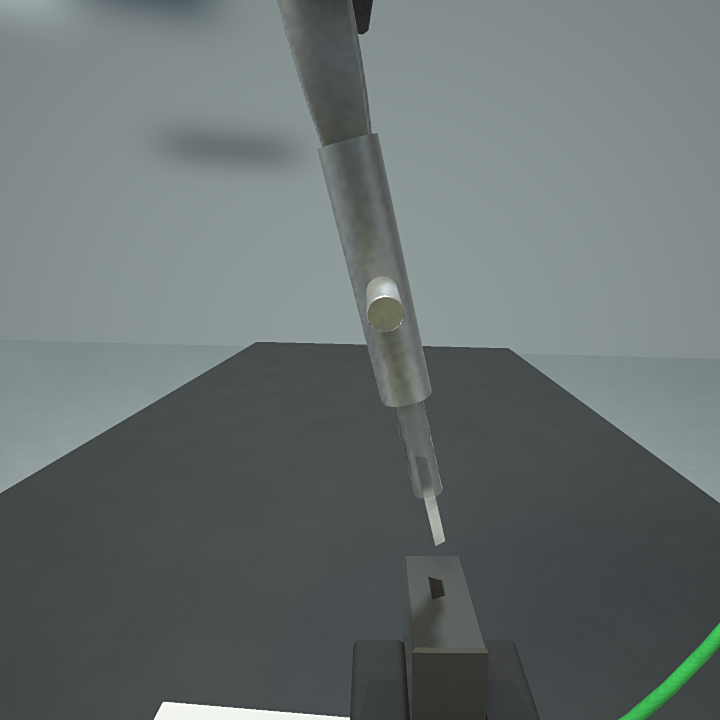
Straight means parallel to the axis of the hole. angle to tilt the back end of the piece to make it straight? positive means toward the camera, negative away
-12°

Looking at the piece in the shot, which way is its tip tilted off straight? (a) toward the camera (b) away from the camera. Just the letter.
b

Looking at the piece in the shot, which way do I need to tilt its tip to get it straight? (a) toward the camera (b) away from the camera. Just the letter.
a

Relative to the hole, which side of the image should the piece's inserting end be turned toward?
Left

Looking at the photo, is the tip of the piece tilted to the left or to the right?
To the right.
